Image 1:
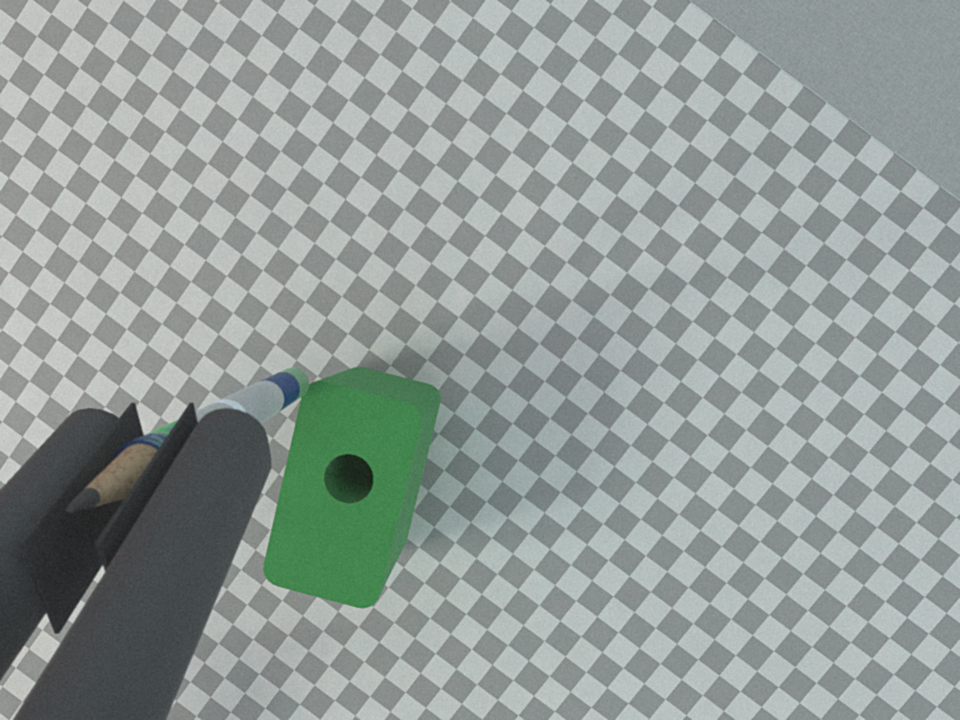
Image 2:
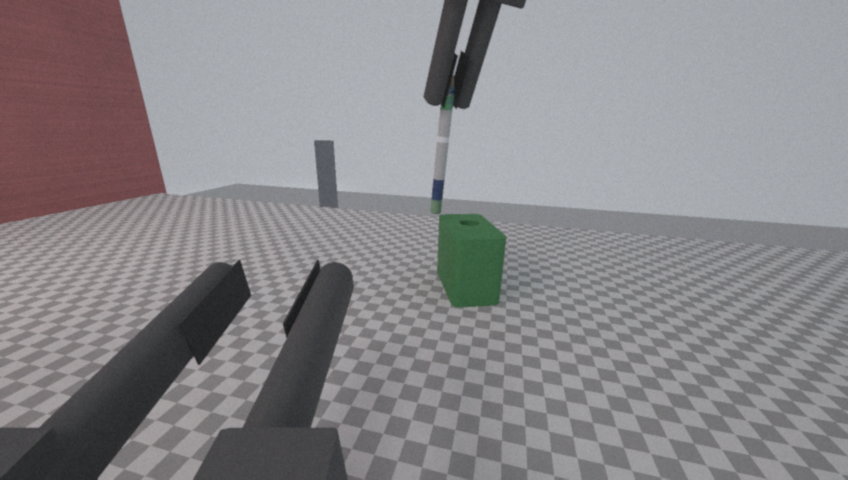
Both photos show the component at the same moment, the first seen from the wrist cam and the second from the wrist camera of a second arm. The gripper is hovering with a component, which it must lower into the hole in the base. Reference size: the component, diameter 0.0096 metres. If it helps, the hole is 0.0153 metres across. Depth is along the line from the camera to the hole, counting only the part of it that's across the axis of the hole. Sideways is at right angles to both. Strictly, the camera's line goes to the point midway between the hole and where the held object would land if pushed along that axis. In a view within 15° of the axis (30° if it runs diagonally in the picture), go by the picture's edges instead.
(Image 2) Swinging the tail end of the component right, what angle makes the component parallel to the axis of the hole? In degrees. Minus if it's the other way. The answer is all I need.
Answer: -4
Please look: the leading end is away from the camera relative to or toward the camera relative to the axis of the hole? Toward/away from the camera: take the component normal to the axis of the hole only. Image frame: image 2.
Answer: away
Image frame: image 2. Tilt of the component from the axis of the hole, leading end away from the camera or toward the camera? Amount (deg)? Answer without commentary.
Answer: 0°
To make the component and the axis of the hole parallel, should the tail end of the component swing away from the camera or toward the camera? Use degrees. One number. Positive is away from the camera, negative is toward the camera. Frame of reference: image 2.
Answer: 0
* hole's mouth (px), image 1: (348, 478)
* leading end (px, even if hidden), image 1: (293, 382)
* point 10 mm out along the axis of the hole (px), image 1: (340, 487)
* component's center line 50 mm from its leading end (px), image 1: (237, 414)
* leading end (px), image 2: (435, 212)
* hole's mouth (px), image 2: (469, 222)
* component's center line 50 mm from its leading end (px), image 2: (441, 151)
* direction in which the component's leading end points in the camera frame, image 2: [-0.09, 0.93, 0.35]
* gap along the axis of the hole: 2.1 mm
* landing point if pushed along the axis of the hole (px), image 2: (435, 215)
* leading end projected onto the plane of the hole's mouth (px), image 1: (296, 382)
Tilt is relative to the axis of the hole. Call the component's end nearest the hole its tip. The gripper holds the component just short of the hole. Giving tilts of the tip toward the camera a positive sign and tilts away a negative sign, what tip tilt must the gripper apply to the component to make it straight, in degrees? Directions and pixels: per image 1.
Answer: +2°
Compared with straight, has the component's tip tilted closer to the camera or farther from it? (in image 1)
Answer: Farther from the camera.
